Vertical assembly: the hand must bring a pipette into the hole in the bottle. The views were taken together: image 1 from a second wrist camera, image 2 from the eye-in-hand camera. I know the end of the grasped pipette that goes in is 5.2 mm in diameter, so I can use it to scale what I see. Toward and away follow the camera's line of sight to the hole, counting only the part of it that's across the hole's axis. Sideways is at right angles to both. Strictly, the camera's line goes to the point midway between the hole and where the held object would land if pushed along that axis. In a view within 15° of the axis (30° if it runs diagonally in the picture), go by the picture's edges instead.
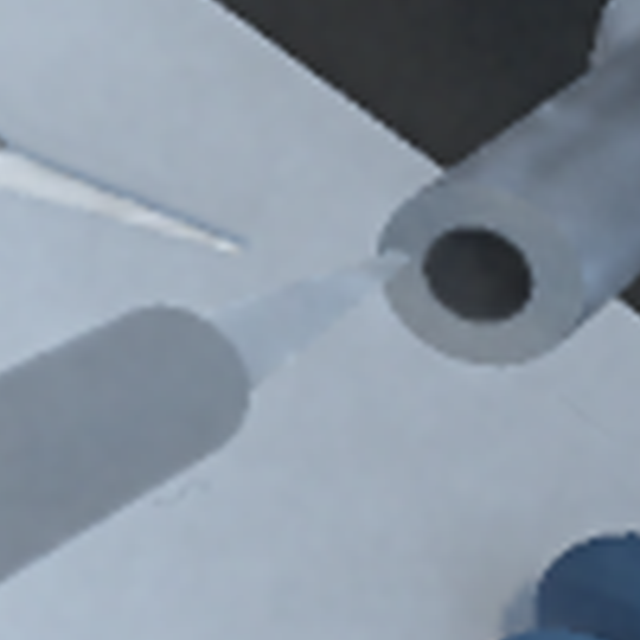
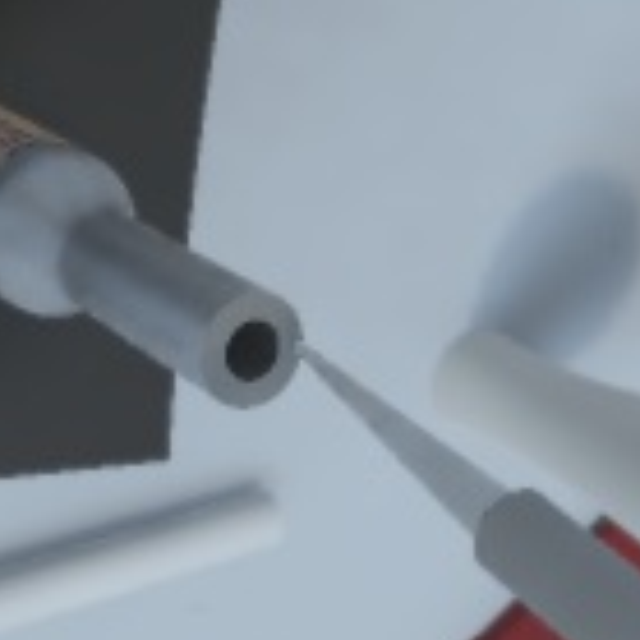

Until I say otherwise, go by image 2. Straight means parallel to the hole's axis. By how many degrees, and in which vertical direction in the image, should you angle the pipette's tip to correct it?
8.5° down
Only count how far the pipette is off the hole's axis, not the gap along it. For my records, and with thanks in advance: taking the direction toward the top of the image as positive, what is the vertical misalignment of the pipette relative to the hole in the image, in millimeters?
+2.6 mm
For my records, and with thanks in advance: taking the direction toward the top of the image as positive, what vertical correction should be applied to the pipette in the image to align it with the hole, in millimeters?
-2.6 mm
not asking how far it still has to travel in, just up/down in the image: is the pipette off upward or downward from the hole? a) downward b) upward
b
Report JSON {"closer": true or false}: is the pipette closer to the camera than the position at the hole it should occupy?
{"closer": false}
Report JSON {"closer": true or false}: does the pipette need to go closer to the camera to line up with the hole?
{"closer": true}
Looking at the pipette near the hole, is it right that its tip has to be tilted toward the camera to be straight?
No
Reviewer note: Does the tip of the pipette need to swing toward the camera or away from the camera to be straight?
The tip needs to swing 5.6° away from the camera.
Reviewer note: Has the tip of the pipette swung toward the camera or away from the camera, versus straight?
The tip has swung 5.6° toward the camera.
